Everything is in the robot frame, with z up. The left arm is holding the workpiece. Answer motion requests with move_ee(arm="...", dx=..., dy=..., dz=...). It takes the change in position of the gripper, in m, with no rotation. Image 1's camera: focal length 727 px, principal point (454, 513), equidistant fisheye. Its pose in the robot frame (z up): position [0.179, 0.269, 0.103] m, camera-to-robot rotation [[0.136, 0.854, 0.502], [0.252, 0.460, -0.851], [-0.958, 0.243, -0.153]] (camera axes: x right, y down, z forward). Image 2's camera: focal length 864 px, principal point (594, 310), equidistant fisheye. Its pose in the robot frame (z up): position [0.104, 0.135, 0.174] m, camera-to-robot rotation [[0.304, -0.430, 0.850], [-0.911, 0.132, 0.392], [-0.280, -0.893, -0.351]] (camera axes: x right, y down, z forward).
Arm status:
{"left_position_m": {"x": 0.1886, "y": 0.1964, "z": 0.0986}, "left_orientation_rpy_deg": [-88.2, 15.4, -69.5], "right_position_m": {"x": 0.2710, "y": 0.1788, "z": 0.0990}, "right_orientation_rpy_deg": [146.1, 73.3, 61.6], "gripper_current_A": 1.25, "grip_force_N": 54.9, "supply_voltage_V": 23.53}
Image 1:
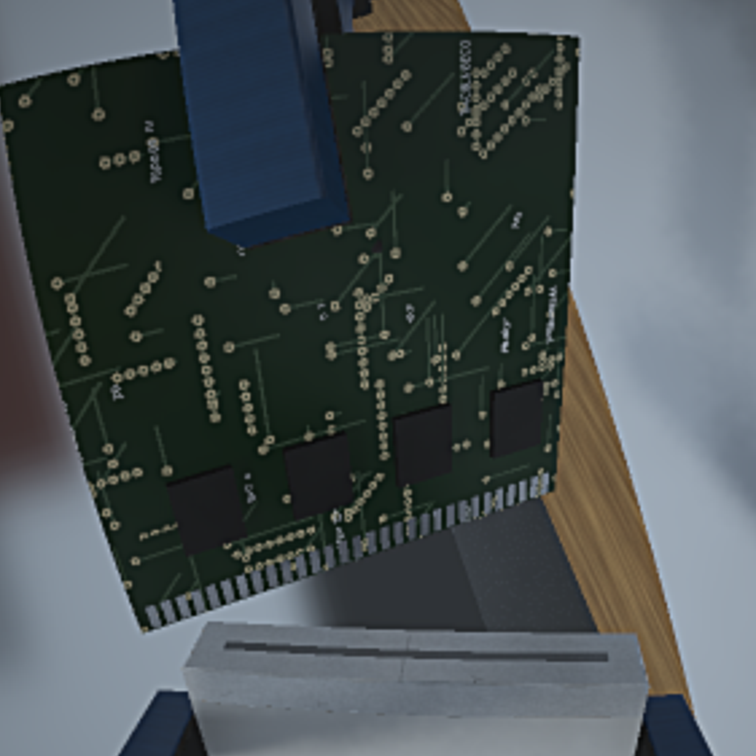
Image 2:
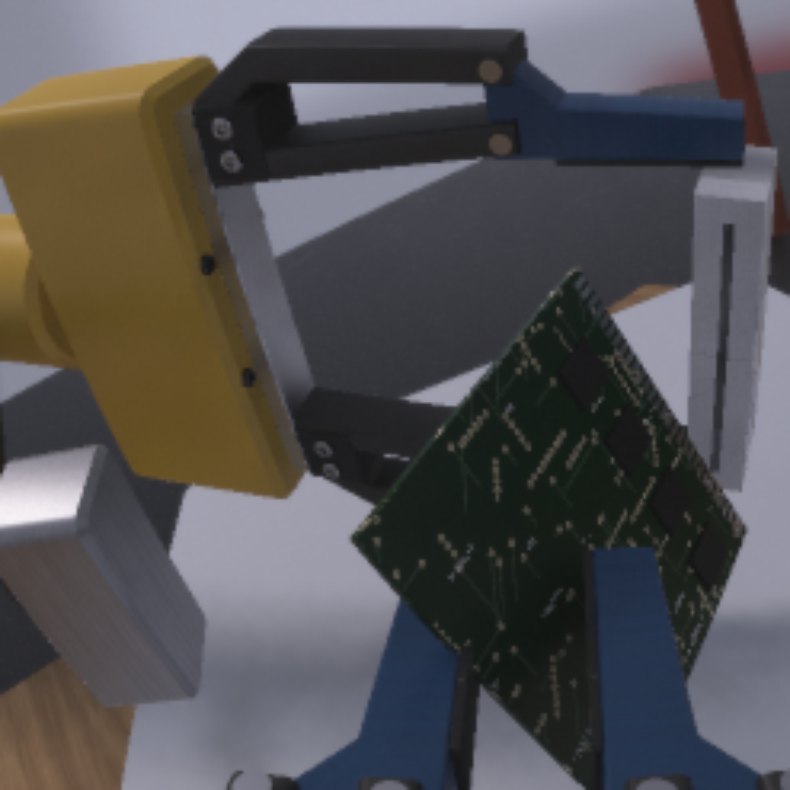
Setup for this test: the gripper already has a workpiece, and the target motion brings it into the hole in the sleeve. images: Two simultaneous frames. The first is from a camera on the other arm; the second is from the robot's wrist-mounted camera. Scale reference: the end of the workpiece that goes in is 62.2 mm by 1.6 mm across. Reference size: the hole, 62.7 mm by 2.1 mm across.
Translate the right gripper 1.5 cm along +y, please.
move_ee(arm="right", dx=0.0000, dy=0.0150, dz=0.0000)
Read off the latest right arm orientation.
[146.1, 73.3, 61.6]
